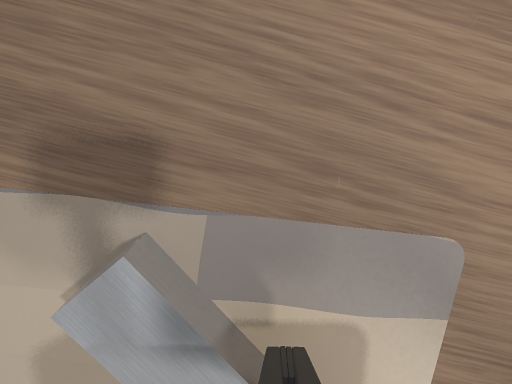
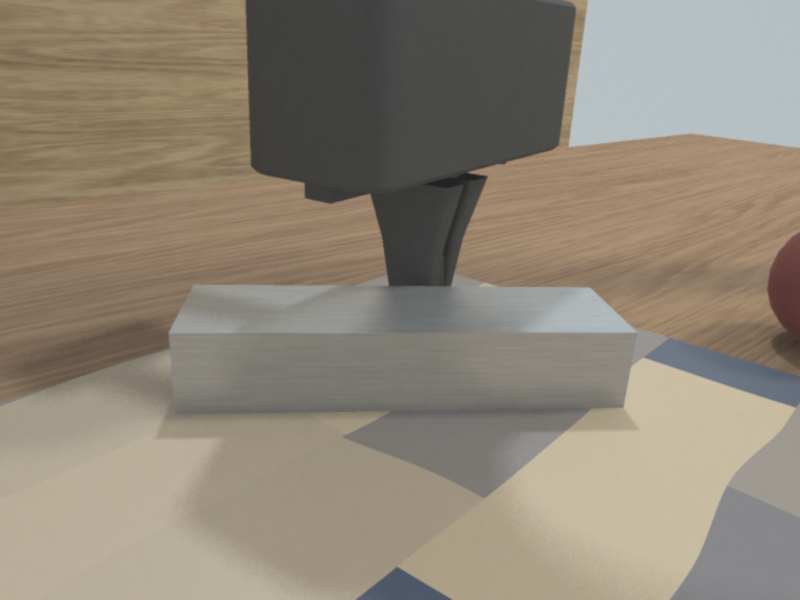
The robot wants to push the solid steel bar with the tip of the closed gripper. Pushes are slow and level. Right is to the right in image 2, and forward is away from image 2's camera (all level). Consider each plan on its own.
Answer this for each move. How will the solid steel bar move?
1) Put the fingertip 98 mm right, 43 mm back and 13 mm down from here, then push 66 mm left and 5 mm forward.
It slides along with almost no turn.
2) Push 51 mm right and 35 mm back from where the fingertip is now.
It slides, and turns clockwise by about 25° (seen from above).
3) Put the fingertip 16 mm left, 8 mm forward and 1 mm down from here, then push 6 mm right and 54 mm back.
It slides, and turns counterclockwise by about 30° (seen from above).
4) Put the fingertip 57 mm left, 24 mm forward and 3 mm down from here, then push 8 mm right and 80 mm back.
It slides, and turns counterclockwise by about 35° (seen from above).
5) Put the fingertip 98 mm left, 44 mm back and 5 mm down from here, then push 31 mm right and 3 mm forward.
It slides along with almost no turn.
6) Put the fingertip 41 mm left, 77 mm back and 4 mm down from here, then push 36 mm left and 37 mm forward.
It slides, and turns clockwise by about 20° (seen from above).
